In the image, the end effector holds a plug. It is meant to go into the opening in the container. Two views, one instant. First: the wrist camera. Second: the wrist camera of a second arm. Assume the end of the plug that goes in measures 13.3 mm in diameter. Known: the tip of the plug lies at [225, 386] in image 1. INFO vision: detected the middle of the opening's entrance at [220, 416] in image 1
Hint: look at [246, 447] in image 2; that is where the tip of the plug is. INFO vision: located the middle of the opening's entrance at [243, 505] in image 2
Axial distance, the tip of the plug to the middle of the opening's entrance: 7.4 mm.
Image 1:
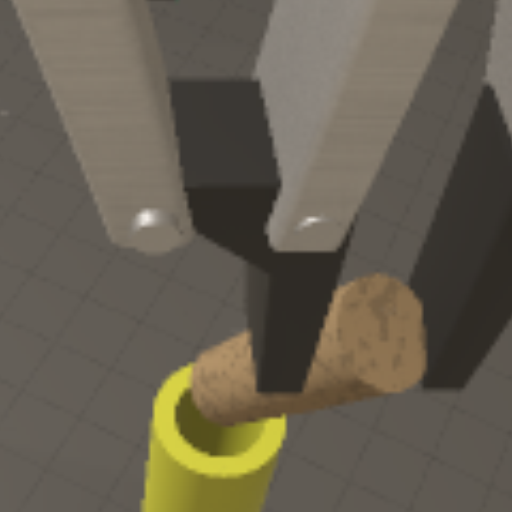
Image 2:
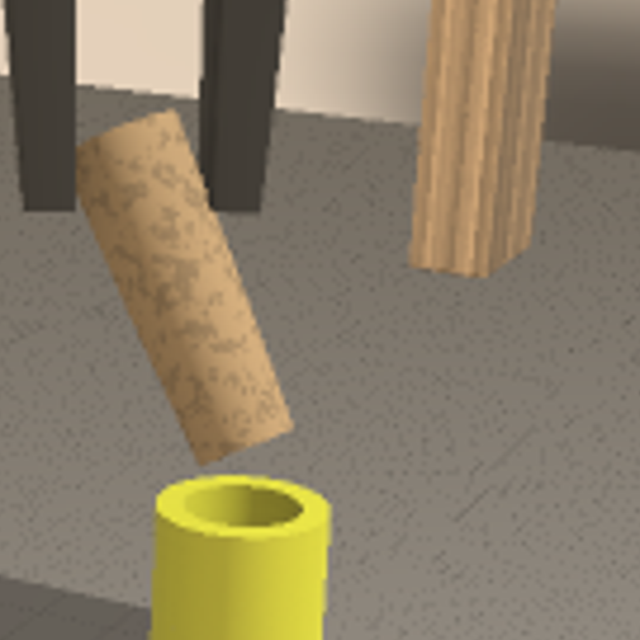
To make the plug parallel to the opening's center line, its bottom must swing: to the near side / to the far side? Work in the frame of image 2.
far side
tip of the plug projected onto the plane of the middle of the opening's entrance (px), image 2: [243, 508]
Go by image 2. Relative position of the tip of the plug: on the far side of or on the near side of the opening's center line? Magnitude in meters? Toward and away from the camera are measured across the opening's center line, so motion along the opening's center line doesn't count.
near side, 0.0007 m
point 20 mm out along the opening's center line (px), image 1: [234, 341]
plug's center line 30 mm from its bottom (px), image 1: [345, 346]
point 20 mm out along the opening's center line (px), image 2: [252, 339]
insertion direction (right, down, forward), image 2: [-0.04, 0.93, 0.37]
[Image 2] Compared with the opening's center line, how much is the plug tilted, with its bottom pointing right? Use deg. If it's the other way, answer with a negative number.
+25
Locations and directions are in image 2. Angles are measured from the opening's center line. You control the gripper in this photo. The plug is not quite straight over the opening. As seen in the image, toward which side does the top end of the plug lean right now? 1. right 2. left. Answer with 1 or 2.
2
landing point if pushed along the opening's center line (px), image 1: [219, 412]
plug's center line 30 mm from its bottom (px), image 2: [146, 203]
